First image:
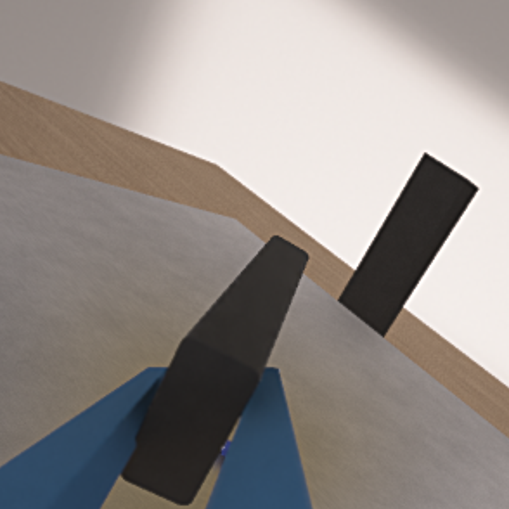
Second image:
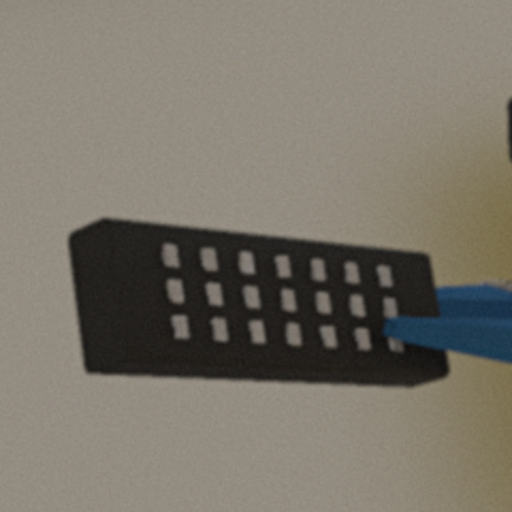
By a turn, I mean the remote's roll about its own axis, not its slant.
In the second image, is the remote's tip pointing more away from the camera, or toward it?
Toward

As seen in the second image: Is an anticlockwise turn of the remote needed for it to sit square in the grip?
No

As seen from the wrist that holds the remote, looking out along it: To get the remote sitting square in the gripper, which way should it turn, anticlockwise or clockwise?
Anticlockwise

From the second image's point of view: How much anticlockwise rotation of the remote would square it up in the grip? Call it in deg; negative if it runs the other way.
-30
